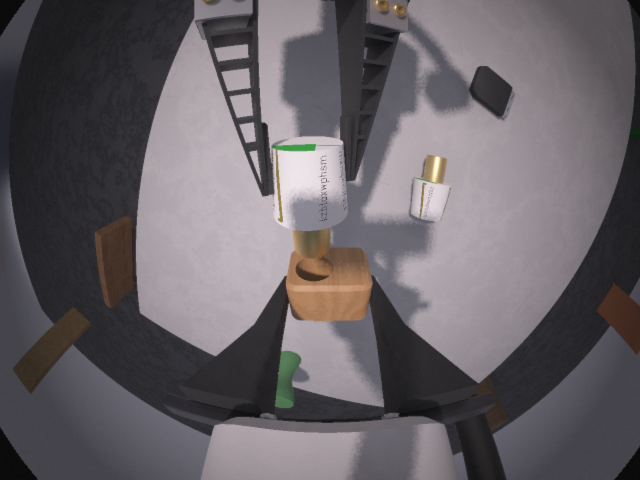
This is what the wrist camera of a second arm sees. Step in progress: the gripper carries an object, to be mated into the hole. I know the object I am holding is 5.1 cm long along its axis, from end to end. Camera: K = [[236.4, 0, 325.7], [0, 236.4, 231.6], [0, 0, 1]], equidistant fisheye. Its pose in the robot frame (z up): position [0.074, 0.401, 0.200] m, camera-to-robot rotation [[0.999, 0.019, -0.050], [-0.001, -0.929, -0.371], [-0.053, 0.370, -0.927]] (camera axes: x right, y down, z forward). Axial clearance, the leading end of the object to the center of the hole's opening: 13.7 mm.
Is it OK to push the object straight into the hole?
Yes. It's lined up and straight, so slide it straight in.
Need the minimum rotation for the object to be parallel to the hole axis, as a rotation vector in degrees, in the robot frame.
[0, 0, 0]
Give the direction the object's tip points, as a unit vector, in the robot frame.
[0.00, -0.98, -0.21]
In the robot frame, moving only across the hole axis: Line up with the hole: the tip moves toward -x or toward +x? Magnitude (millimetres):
0.3 mm +x
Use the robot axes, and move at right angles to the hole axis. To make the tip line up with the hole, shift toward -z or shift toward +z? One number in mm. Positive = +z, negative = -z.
-0.2
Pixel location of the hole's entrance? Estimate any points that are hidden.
(314, 267)
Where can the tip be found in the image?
(312, 247)
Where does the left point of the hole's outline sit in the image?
(295, 268)
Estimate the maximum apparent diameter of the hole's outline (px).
38
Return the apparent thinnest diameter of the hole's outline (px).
25
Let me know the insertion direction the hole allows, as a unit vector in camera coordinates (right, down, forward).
[0.01, 0.83, 0.56]
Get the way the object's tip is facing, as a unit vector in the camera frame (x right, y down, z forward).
[0.01, 0.83, 0.56]
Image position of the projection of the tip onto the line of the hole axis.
(313, 247)
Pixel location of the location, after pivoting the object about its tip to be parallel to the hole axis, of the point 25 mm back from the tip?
(309, 201)
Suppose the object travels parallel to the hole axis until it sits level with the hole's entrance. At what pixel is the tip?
(313, 268)
